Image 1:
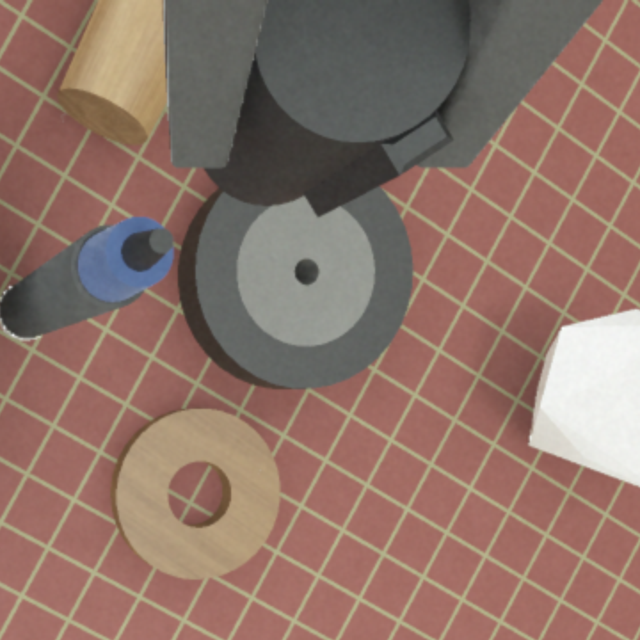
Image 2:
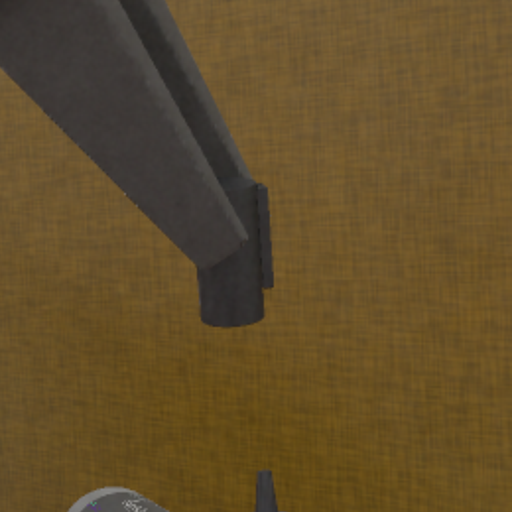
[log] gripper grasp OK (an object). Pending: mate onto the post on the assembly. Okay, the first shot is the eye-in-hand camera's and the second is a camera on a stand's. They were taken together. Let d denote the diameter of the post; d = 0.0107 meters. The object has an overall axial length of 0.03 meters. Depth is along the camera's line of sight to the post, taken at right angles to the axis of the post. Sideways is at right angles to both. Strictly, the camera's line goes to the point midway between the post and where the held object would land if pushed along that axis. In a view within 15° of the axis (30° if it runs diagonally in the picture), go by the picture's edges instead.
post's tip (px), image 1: (161, 240)
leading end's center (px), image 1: (268, 129)
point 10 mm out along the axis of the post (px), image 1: (186, 227)
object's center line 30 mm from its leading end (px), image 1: (360, 31)
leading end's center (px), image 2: (232, 318)
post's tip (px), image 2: (264, 471)
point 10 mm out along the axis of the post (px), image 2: (261, 427)
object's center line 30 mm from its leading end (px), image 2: (223, 185)
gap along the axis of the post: 35 mm
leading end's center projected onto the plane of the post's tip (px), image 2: (241, 471)
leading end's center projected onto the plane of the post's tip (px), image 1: (161, 199)
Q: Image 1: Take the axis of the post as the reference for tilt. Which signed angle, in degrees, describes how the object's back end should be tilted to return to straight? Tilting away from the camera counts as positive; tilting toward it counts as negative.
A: +11°
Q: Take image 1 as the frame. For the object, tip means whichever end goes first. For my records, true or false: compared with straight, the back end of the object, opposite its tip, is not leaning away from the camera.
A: True
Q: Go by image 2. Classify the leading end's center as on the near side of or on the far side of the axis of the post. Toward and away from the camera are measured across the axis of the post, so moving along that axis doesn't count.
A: far side
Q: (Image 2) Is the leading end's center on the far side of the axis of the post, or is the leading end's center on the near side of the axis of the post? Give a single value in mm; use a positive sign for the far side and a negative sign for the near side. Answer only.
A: +1
